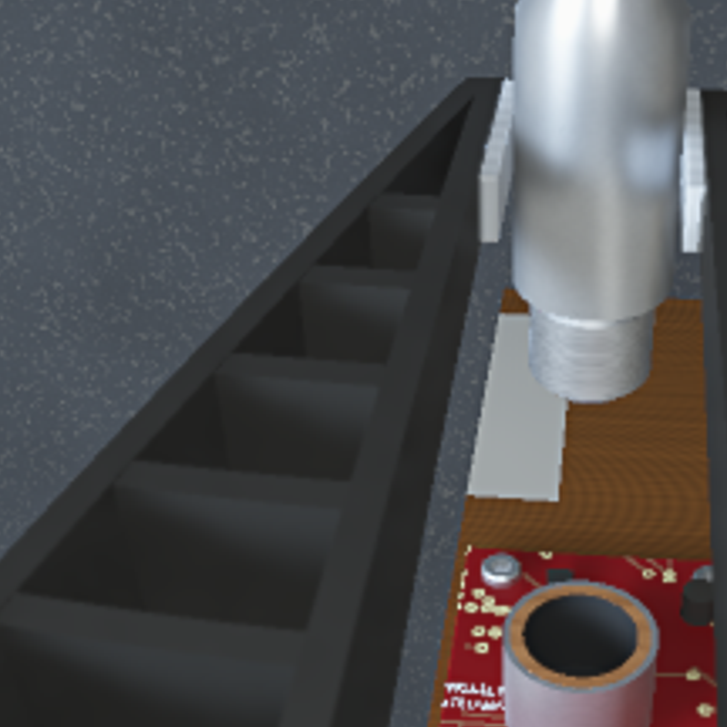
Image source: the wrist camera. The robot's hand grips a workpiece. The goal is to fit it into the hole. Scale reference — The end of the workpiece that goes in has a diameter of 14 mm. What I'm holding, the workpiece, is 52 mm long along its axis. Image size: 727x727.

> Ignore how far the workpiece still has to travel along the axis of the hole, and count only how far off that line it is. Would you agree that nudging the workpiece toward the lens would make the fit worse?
No
